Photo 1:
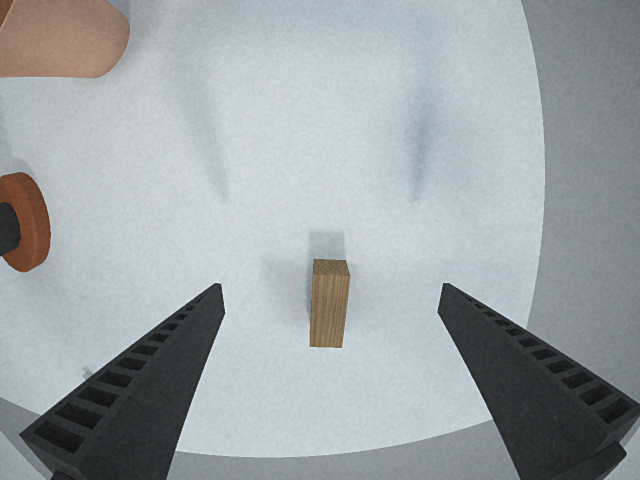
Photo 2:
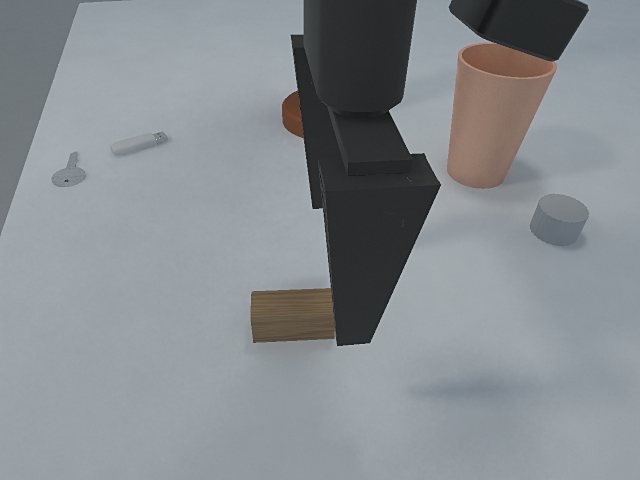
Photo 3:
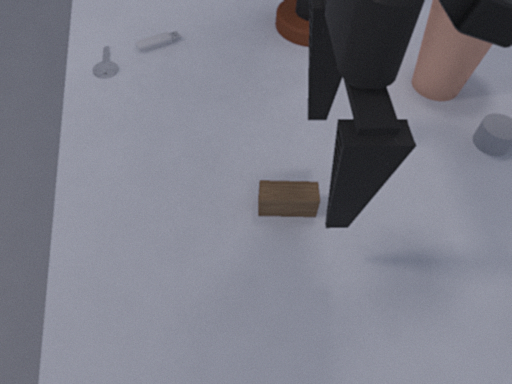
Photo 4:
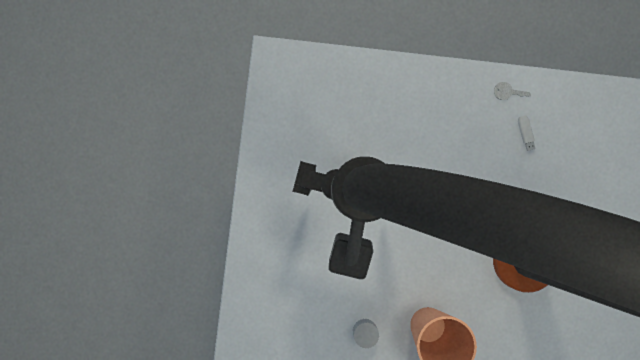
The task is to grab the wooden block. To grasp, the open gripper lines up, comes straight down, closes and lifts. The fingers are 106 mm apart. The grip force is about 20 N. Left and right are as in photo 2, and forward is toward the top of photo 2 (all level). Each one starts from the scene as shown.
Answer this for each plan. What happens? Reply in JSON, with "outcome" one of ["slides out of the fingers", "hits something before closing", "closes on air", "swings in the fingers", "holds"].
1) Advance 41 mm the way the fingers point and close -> {"outcome": "holds"}
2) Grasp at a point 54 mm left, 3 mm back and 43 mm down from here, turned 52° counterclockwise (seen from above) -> {"outcome": "slides out of the fingers"}
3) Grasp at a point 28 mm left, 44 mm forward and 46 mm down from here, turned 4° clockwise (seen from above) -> {"outcome": "hits something before closing"}
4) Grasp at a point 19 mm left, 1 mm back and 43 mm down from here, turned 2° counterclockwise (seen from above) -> {"outcome": "holds"}
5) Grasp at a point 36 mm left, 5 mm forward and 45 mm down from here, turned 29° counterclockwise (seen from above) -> {"outcome": "holds"}
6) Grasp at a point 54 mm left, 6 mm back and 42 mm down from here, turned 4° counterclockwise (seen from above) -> {"outcome": "holds"}
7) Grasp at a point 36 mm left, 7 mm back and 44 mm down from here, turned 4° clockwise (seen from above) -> {"outcome": "holds"}
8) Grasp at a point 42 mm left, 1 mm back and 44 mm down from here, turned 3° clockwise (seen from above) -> {"outcome": "holds"}
